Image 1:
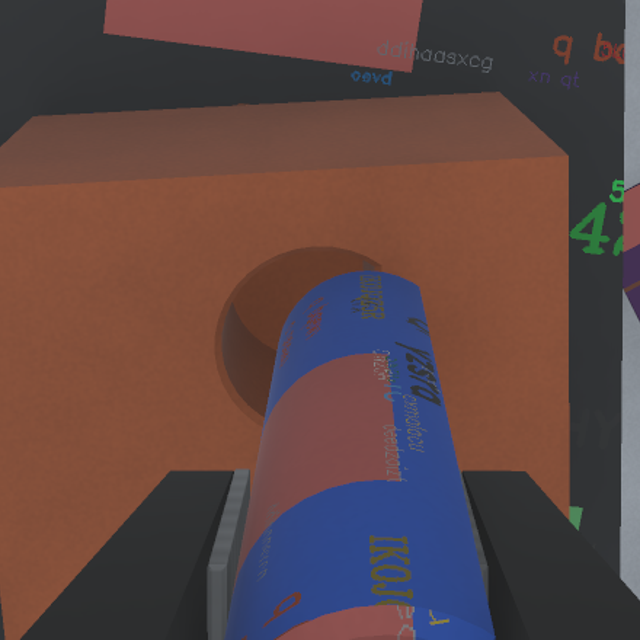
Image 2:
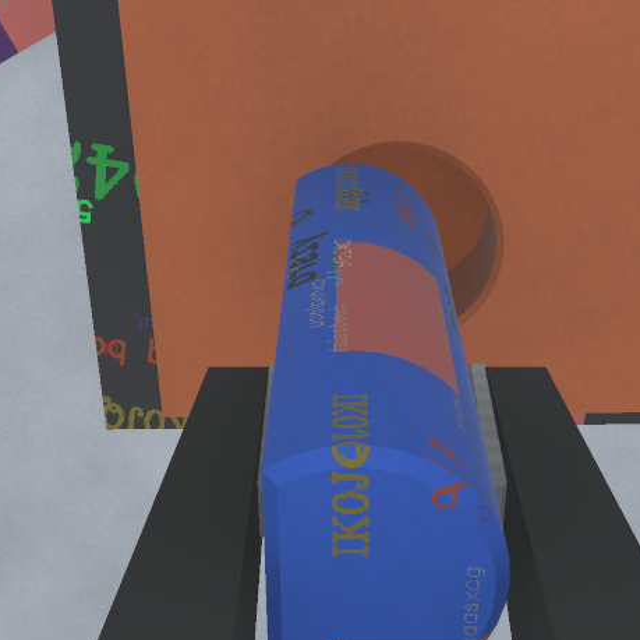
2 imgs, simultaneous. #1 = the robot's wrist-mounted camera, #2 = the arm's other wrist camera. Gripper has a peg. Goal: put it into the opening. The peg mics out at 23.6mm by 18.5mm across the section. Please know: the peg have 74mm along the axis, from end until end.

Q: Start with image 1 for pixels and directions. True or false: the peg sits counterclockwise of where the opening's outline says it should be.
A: False.
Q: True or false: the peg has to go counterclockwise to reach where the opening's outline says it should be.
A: True.
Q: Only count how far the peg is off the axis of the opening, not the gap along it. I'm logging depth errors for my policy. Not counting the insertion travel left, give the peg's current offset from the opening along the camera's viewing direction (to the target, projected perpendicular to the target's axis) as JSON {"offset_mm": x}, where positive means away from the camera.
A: {"offset_mm": 1}
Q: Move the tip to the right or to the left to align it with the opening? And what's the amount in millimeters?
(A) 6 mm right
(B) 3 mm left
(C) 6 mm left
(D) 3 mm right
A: C
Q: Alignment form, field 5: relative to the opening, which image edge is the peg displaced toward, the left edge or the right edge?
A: Right edge
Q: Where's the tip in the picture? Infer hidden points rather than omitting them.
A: (367, 354)
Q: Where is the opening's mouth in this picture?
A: (318, 345)
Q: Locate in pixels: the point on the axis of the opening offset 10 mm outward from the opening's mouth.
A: (321, 379)
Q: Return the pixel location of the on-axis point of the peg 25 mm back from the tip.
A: (371, 440)
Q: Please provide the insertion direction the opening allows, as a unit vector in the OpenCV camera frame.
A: [-0.06, -0.18, 0.98]
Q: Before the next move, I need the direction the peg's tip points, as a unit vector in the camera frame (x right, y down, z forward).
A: [0.00, -0.12, 0.99]
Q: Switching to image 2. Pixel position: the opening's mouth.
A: (398, 246)
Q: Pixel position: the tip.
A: (349, 249)
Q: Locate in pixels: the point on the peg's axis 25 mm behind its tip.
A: (350, 326)
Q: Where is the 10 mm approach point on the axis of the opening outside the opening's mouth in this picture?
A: (396, 268)
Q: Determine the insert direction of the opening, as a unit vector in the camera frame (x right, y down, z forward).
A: [0.07, -0.38, 0.92]
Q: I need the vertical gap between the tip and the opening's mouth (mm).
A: 3
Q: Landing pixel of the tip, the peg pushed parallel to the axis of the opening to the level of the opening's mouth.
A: (350, 243)
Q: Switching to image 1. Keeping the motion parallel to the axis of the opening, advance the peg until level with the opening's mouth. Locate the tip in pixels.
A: (365, 346)
